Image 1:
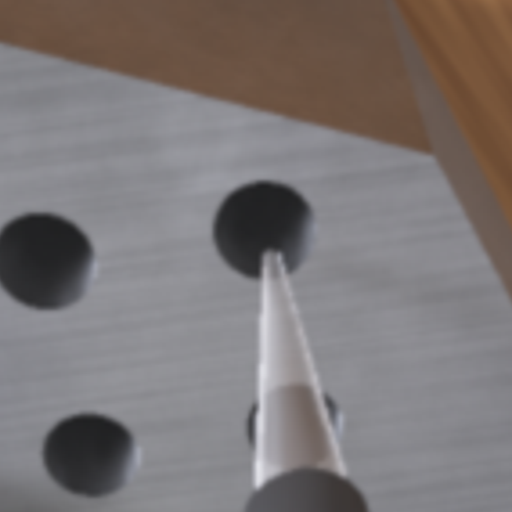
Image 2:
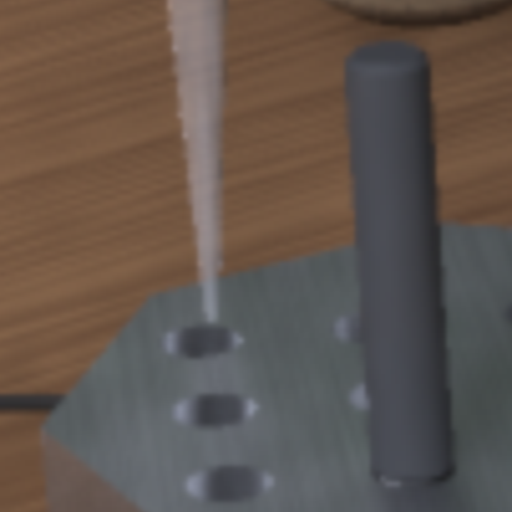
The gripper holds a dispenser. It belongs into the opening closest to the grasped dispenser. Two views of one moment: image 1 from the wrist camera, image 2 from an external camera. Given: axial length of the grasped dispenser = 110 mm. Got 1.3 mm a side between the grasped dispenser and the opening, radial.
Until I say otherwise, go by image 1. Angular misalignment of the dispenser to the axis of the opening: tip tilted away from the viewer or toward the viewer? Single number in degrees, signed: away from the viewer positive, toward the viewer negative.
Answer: -2

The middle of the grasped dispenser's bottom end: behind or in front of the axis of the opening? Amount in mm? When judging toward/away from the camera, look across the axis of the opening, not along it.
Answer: Behind, 1.8 mm

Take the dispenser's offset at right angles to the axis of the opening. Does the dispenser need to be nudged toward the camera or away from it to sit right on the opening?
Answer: Toward it

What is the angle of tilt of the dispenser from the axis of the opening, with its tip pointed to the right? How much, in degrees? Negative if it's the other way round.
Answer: -1

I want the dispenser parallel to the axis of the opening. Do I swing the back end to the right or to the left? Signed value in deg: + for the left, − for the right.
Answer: 1

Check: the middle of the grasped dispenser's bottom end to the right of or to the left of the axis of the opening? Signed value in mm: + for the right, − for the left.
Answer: 0.5
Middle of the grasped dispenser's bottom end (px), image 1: [272, 258]
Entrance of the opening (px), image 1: [265, 231]
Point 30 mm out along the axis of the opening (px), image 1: [276, 355]
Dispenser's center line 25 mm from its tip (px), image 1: [286, 370]
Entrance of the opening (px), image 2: [200, 341]
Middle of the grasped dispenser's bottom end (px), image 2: [211, 320]
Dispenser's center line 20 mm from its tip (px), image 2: [205, 189]
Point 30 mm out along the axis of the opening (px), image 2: [184, 146]
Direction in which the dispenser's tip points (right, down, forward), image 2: [0.08, 0.96, 0.28]
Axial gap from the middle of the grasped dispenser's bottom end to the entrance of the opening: 3.0 mm
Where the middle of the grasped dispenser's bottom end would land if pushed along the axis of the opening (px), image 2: [212, 339]
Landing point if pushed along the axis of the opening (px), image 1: [271, 246]

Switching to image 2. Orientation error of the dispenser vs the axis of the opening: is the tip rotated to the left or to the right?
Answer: Left

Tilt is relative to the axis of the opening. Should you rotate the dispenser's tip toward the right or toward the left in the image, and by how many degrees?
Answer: Toward the right, 2°
